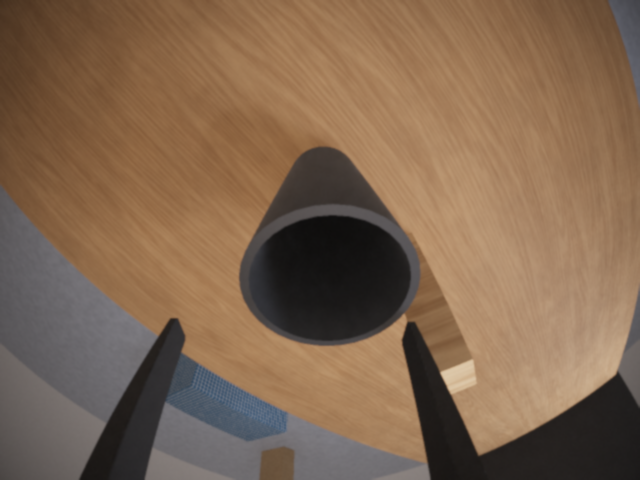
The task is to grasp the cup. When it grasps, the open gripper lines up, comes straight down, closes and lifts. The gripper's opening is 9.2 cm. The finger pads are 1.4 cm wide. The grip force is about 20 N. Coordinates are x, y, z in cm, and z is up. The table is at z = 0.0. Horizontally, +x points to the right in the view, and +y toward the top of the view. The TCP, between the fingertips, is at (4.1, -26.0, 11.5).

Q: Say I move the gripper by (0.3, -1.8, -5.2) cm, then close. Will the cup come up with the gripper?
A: No.
